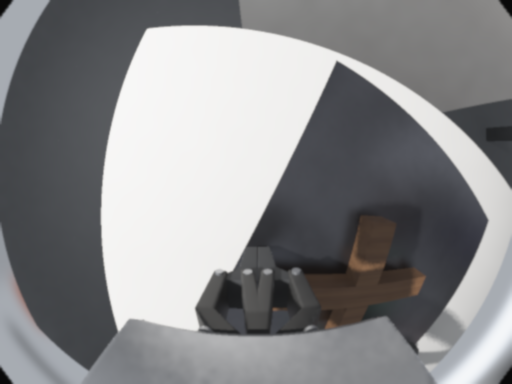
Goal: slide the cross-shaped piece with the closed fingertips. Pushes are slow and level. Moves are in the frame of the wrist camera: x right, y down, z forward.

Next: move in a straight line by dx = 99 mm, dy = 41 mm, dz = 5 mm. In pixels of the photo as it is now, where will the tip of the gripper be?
[366, 290]

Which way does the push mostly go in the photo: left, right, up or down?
right

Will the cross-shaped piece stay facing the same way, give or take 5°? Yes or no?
Yes

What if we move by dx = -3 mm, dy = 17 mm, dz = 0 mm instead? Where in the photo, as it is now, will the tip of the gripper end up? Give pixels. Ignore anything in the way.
[253, 279]

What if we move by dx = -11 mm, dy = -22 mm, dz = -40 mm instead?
[236, 246]

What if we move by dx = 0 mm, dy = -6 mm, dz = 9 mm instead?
[258, 248]
